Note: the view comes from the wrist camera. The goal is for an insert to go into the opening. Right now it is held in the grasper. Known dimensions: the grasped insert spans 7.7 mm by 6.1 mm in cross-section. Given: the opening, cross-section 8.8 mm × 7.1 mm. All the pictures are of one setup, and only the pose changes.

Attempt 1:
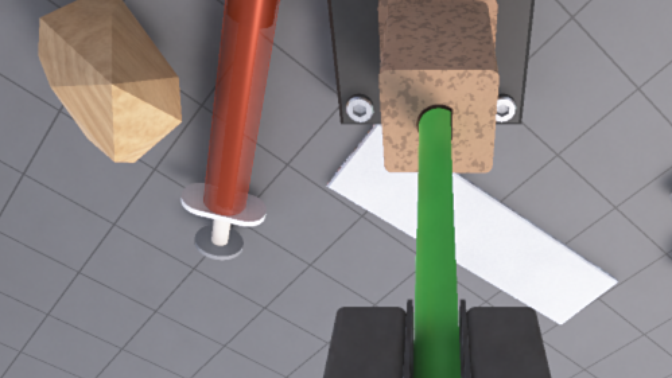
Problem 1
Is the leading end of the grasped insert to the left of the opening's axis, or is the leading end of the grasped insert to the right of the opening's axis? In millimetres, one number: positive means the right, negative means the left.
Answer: 0.0

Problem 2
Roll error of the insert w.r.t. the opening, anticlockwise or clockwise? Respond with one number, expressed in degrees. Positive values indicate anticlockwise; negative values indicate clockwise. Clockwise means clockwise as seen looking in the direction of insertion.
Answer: 0
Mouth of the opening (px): x=438, y=124
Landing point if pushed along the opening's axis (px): x=438, y=124

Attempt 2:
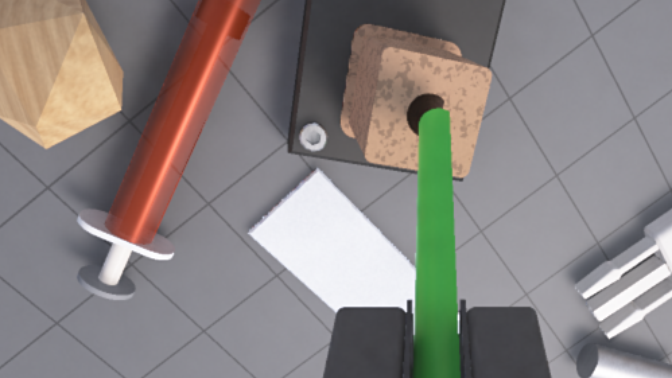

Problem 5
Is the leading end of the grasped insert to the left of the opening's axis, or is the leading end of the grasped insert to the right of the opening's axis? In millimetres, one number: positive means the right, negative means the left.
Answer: 1.2

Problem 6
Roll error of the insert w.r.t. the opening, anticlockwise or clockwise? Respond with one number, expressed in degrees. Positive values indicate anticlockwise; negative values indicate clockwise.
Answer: 15
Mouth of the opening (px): x=428, y=115
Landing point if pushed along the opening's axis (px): x=433, y=120

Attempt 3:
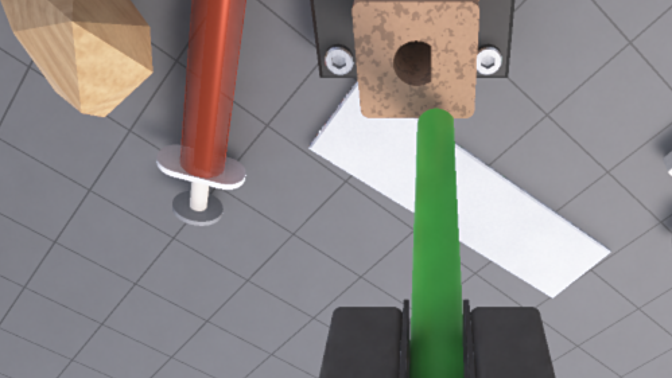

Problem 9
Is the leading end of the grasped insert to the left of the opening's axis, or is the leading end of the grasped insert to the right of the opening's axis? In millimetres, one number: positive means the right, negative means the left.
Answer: 3.9

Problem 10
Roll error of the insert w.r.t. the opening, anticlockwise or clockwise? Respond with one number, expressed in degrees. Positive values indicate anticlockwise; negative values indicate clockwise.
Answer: -26
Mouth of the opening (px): x=416, y=63
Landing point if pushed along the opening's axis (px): x=436, y=119

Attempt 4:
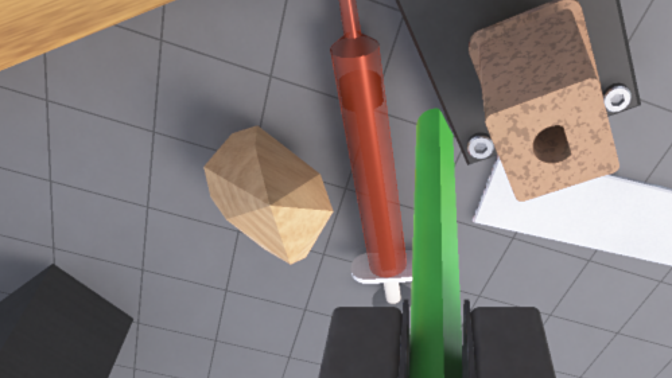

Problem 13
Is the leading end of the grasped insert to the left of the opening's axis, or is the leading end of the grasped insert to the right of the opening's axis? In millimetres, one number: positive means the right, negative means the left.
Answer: -22.6

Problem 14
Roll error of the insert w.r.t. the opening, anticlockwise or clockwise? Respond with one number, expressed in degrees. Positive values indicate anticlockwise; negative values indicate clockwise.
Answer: 3
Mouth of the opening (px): x=554, y=144
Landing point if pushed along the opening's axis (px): x=436, y=124

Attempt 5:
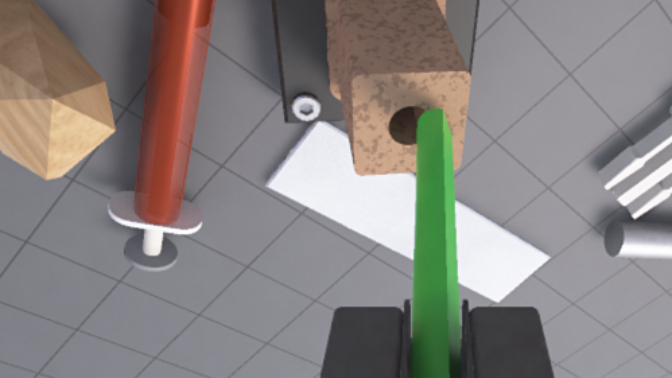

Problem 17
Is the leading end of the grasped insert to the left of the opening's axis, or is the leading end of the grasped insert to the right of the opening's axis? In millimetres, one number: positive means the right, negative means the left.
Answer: 5.0

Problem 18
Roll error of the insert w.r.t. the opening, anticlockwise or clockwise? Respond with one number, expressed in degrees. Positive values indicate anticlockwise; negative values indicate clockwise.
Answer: 21
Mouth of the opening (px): x=410, y=126
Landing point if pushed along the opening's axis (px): x=436, y=122

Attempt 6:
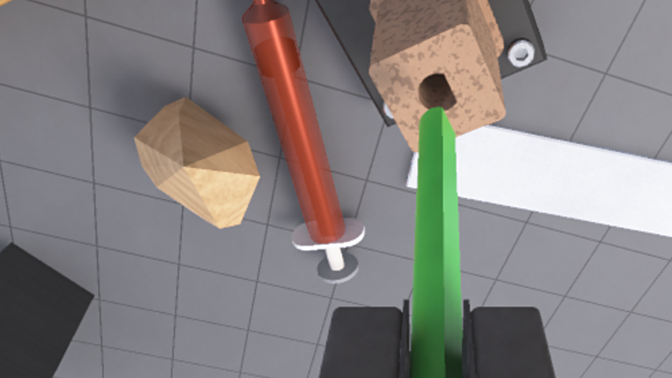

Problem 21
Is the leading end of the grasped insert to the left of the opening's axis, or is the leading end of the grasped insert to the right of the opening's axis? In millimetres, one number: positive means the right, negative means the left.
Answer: -0.1

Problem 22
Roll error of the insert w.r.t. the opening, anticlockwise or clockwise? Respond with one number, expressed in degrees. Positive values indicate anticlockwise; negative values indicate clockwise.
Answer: 0
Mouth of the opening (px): x=438, y=92
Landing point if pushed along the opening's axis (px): x=438, y=93

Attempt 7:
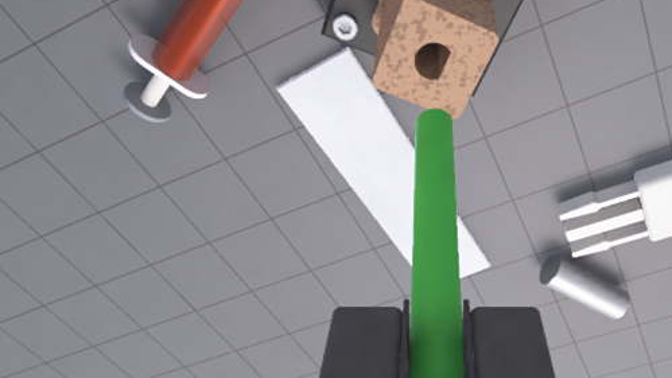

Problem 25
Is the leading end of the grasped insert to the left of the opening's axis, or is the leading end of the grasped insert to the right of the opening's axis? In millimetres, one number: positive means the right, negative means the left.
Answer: 0.2

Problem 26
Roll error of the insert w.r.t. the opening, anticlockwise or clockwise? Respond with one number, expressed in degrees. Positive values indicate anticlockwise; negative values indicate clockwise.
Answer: 0
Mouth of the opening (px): x=433, y=61
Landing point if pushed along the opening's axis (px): x=434, y=61

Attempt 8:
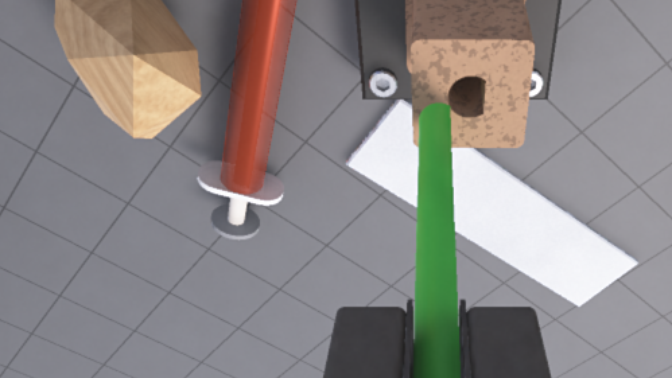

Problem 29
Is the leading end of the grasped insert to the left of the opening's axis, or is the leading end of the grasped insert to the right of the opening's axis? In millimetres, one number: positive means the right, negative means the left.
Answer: -6.3

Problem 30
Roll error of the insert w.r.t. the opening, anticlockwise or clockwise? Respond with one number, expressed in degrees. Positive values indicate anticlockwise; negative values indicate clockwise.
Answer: 0
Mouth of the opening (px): x=470, y=97
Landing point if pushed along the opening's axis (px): x=438, y=117
